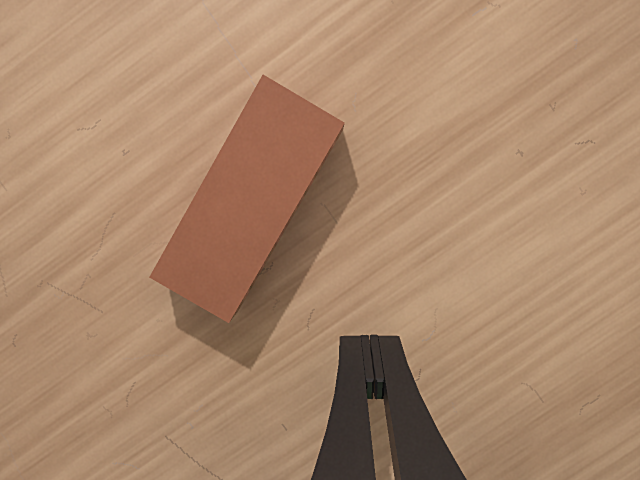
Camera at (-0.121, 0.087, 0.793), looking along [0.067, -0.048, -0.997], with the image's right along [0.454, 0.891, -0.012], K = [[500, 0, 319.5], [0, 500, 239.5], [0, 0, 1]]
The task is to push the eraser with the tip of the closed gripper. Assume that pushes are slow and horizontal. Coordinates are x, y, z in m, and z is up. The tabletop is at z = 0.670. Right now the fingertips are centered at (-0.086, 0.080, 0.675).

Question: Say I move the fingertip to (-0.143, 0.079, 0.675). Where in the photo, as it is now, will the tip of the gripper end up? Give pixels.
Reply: (254, 128)

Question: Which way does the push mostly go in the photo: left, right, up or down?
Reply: up

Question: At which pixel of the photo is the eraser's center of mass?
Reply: (249, 201)

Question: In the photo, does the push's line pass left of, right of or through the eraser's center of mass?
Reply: Right of it

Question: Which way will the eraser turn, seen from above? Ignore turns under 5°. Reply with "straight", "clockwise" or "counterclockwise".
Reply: counterclockwise
